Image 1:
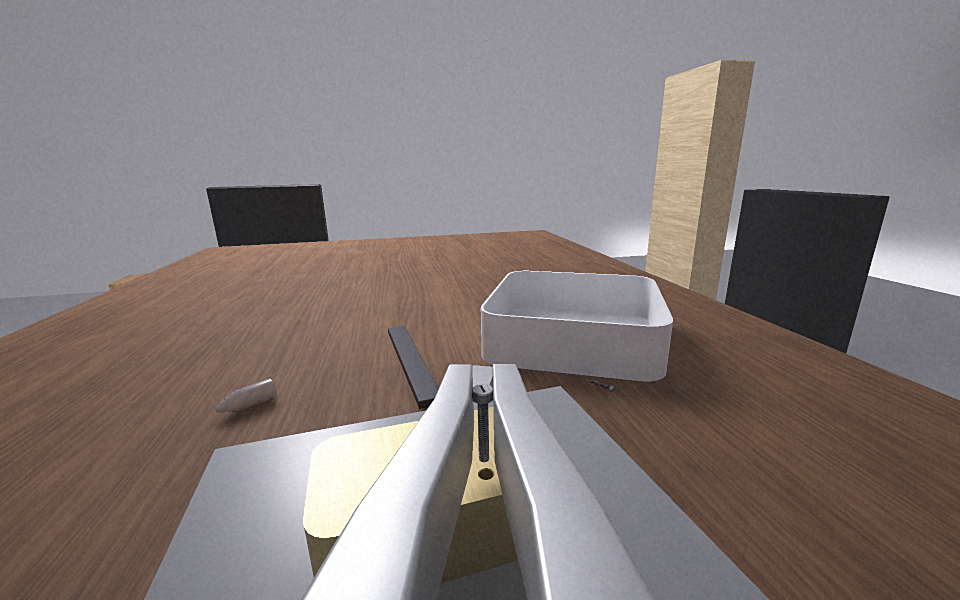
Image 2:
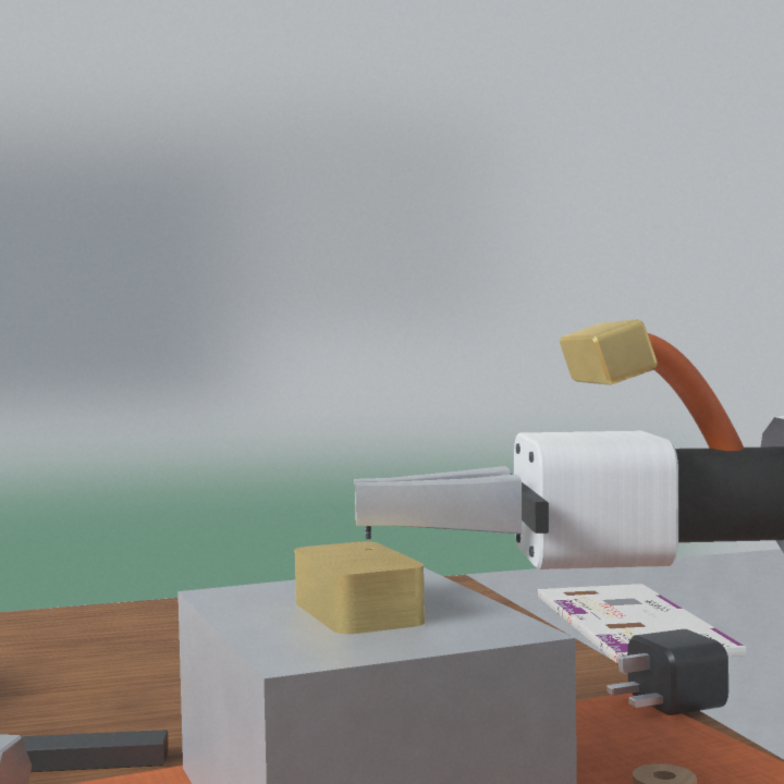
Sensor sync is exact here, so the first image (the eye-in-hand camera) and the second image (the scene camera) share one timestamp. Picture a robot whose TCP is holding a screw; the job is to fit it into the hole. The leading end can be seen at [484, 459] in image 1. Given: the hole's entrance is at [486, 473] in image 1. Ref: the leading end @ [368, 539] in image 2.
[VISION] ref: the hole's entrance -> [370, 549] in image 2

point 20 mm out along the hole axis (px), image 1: [484, 411]
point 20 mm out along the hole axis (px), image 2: [369, 504]
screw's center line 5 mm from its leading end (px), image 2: [368, 528]
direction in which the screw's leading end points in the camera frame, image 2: [0.02, 1.00, 0.05]
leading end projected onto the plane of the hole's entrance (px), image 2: [368, 549]
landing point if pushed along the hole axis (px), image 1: [484, 472]
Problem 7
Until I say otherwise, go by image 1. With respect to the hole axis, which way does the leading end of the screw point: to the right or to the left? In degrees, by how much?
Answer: 0 degrees
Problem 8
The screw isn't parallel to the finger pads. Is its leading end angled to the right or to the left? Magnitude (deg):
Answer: 0 degrees
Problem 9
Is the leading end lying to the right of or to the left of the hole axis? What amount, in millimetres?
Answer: left, 0.5 mm
